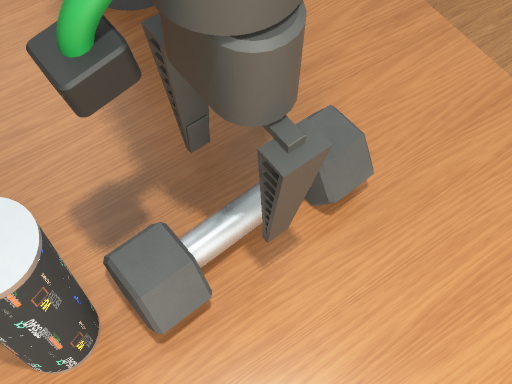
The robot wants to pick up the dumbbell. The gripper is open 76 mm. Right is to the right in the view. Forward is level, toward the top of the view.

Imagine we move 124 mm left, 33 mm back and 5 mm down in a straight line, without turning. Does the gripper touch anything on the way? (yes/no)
yes
